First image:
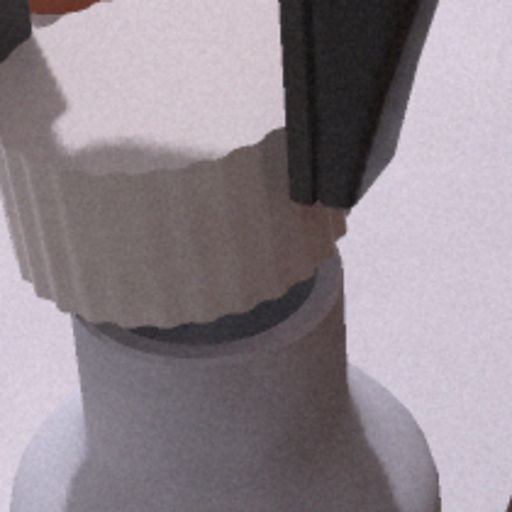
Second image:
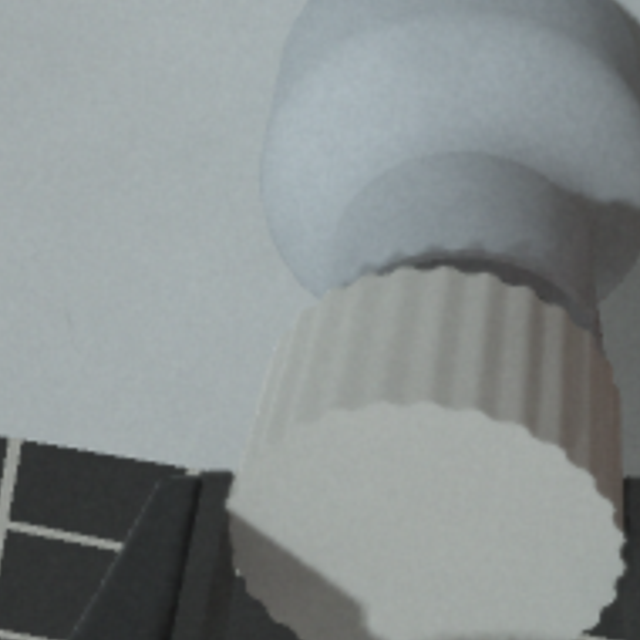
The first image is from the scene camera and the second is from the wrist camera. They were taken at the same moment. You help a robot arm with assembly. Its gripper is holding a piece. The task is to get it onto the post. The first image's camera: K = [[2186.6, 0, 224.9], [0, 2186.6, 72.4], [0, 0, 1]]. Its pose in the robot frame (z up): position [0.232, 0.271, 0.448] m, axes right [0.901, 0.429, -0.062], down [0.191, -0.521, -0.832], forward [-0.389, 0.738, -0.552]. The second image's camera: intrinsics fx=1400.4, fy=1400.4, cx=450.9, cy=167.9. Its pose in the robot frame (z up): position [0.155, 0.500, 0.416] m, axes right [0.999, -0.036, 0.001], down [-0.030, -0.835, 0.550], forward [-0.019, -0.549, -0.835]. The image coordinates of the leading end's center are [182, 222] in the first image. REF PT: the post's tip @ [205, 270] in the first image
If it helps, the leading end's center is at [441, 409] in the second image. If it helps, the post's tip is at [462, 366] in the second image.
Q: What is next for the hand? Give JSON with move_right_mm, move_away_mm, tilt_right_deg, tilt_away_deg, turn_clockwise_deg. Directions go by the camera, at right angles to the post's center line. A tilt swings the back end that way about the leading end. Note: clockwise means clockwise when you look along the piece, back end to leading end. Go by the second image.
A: {"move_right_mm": 1.9, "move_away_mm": -0.2, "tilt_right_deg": 5, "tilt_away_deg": 0, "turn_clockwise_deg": 0}
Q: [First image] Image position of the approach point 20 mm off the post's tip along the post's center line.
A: [190, 97]
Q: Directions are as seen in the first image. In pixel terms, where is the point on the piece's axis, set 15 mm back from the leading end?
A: [157, 87]
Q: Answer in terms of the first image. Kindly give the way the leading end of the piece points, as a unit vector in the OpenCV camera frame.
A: [0.14, 0.85, 0.51]
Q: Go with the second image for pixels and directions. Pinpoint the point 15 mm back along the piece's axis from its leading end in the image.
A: [424, 537]
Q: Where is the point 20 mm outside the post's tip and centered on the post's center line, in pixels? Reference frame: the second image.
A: [464, 532]
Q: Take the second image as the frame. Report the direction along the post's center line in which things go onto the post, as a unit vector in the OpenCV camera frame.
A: [0.00, -0.55, 0.84]
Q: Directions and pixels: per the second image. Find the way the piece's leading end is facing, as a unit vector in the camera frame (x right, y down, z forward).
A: [0.09, -0.55, 0.83]
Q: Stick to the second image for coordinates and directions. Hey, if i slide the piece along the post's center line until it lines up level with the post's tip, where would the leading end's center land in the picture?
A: [442, 368]
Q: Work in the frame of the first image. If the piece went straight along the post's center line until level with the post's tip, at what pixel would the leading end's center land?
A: [186, 267]
